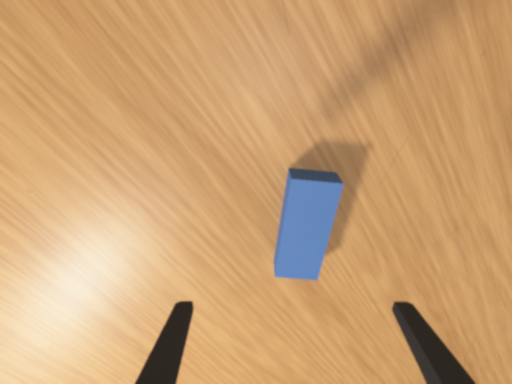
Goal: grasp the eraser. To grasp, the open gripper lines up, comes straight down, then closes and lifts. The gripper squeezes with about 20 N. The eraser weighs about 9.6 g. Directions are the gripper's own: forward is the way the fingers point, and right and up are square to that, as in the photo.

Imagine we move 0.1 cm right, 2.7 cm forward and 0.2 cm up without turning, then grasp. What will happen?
The fingers miss it, and close on air.

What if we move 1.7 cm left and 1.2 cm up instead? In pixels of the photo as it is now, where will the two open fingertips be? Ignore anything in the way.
(133, 278) and (346, 278)
